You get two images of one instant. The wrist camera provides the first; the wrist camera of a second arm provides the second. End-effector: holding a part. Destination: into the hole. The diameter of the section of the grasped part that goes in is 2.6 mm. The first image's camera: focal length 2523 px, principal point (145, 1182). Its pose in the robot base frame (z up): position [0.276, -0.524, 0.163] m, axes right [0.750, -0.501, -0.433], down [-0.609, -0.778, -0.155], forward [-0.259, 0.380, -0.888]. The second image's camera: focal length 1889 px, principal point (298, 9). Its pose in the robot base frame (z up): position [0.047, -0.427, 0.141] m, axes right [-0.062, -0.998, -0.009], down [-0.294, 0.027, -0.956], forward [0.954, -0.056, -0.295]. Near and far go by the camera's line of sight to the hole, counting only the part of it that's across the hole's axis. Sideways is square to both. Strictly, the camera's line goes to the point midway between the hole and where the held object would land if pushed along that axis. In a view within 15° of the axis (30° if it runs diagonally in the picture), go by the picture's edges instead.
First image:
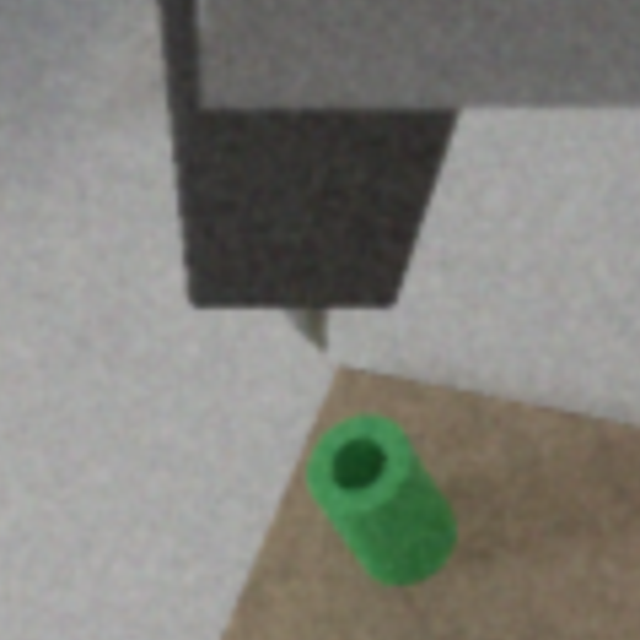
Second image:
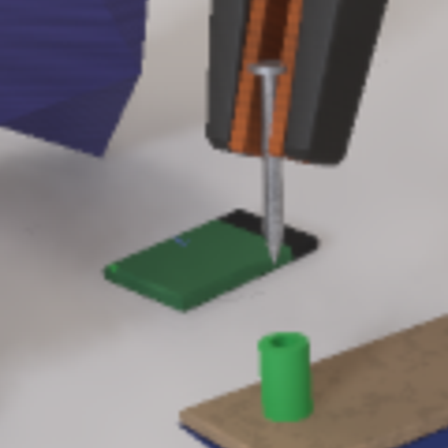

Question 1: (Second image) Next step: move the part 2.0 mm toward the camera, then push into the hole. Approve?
Not yet. Swing the part's rear end 2.5° left and 6.2° toward the camera, pivoting on its tip. Then make that move, and guide it straight in.
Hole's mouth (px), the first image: (357, 464)
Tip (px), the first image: (323, 349)
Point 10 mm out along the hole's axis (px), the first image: (302, 380)
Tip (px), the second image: (274, 262)
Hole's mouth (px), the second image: (283, 341)
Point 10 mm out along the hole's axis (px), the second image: (278, 270)
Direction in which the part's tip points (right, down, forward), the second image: [0.02, 0.99, 0.12]
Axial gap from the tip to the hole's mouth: 10.4 mm
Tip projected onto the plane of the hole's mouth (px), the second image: (279, 336)
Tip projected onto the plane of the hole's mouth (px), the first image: (380, 438)
